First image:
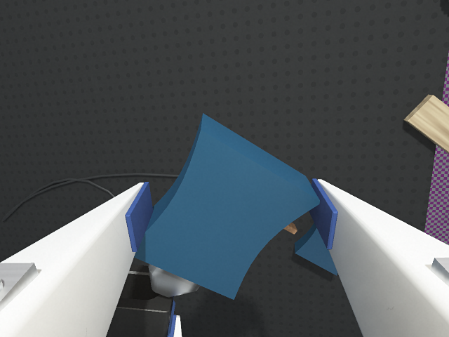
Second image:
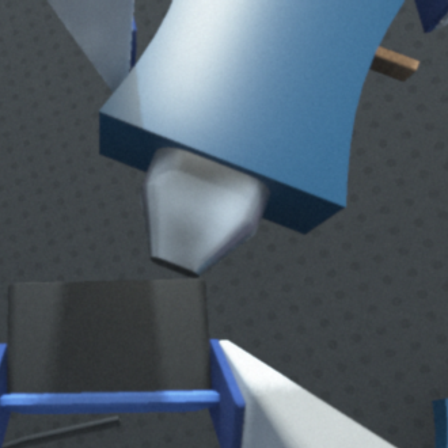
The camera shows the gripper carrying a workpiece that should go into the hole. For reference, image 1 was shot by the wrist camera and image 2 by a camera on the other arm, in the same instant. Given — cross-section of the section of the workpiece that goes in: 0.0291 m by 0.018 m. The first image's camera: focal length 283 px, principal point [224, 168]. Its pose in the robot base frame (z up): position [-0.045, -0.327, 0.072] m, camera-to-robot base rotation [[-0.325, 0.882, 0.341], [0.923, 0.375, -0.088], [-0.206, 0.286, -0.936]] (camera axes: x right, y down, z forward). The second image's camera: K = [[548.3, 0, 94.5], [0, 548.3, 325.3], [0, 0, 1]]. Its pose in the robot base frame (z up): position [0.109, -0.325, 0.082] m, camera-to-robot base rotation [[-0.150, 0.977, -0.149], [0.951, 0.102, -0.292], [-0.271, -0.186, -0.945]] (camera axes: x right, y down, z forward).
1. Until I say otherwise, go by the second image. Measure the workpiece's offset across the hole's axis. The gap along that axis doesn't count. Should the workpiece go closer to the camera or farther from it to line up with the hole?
Farther
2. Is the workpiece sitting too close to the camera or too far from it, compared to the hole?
Too close
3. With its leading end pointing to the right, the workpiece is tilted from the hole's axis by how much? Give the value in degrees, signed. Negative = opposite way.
-23.6
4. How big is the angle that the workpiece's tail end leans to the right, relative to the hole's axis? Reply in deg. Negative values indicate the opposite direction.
+23.6
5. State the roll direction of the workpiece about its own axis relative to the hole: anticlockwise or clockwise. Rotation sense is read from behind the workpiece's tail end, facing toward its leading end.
anticlockwise
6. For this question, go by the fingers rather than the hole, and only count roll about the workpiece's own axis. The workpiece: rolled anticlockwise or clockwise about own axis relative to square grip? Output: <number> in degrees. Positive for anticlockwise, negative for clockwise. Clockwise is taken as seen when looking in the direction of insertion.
+3.2
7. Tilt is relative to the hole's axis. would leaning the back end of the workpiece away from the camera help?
yes
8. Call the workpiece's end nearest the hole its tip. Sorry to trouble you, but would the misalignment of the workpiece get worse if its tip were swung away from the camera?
Yes
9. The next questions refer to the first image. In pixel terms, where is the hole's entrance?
[134, 284]
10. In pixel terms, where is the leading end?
[162, 288]
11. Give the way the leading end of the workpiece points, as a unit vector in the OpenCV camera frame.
[-0.54, 0.77, 0.34]
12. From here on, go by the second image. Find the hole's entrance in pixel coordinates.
[106, 298]
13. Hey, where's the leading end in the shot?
[174, 267]
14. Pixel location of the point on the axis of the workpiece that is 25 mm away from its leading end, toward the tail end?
[212, 172]
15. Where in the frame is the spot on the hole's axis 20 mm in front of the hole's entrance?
[105, 222]
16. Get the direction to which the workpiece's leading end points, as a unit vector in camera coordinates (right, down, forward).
[-0.38, 0.92, -0.08]
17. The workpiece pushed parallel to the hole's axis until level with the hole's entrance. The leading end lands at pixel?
[175, 289]
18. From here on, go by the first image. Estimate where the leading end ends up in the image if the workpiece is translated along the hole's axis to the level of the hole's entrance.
[161, 296]
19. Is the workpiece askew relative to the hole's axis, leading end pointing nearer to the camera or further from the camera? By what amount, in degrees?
8.9° further
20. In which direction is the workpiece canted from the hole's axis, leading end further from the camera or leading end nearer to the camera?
further
